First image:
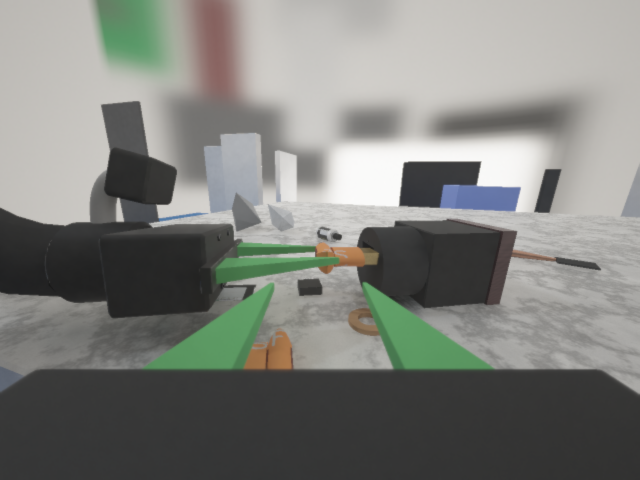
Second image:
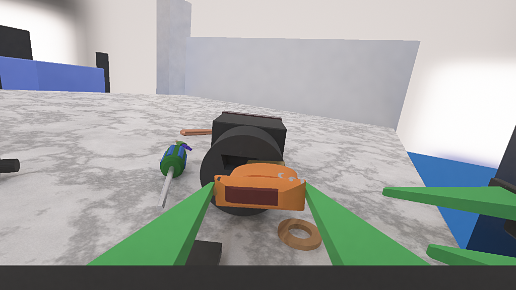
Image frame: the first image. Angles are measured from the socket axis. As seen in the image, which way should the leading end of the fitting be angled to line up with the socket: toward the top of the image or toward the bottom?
top
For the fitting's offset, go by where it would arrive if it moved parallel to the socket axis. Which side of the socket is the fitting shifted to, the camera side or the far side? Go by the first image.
The camera side, 18.7 mm.
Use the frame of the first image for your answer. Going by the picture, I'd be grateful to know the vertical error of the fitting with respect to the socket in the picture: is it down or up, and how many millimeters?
Down, 5.5 mm
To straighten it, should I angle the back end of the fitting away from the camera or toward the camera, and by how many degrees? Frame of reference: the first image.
Toward the camera, 7 degrees
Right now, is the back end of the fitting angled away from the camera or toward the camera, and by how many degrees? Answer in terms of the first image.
Away from the camera, 7 degrees
